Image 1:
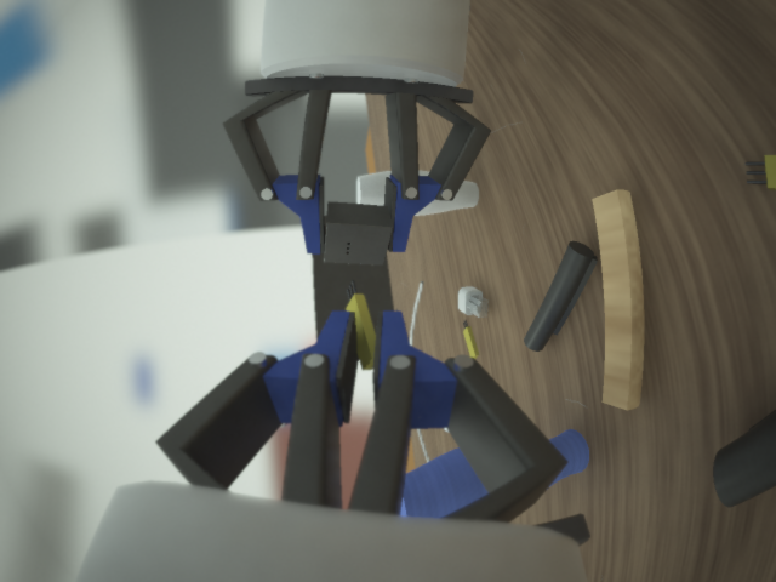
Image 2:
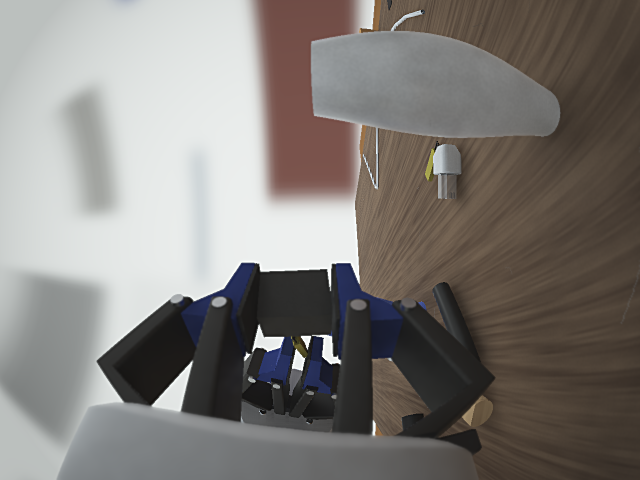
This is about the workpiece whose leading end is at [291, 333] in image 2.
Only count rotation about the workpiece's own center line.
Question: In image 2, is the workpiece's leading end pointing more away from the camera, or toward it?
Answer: Toward
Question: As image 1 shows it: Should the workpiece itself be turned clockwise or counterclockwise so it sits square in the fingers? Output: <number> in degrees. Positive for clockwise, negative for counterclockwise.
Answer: -28
